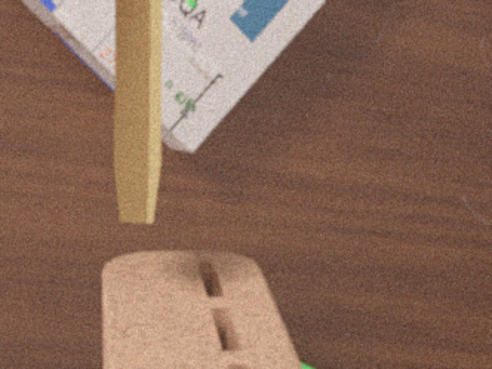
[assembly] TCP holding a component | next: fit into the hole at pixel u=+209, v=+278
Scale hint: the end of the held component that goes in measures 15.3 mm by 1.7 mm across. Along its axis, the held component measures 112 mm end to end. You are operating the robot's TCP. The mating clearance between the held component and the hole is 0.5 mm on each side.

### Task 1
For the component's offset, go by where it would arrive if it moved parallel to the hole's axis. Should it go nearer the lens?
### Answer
No
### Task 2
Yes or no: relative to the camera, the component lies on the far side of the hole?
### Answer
No
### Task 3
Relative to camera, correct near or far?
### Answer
Far
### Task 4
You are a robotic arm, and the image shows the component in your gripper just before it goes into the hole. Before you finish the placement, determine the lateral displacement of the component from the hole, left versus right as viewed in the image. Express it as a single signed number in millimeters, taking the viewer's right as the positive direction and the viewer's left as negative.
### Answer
-11.1 mm
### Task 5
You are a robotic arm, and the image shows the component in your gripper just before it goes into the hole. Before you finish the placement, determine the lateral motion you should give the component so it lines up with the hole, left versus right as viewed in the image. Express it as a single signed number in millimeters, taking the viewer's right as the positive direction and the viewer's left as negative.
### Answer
+11.1 mm
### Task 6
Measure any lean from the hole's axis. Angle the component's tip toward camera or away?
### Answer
away
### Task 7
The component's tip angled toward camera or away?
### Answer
toward
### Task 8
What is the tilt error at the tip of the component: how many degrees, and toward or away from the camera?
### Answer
16.3° toward the camera
